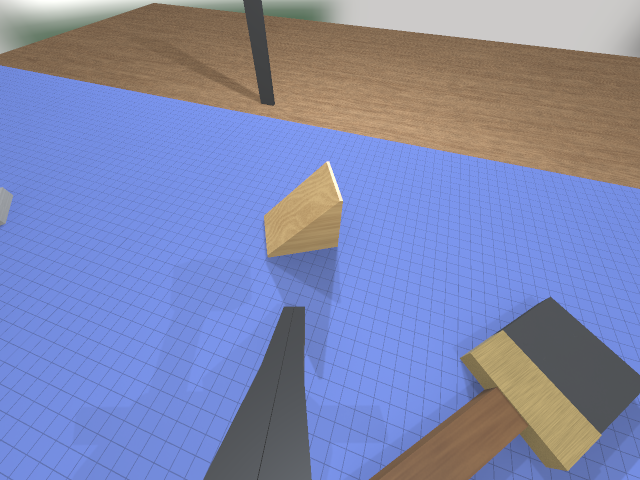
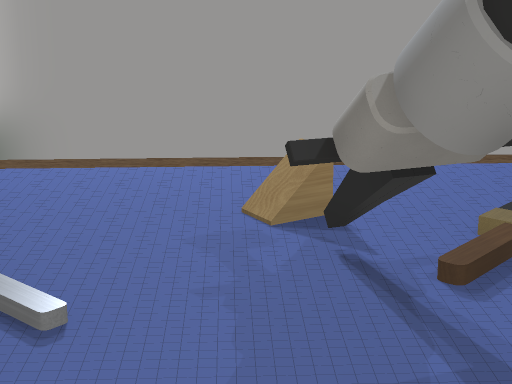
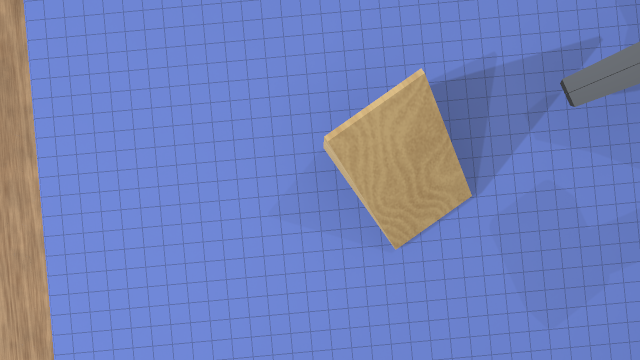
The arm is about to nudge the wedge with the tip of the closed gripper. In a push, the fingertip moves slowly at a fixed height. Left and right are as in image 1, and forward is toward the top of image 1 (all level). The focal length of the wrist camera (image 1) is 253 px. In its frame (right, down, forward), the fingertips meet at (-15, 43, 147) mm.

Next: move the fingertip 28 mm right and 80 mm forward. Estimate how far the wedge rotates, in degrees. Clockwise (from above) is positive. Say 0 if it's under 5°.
-38

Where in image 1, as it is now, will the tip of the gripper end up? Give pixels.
(337, 212)

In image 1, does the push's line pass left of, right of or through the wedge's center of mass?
Right of it
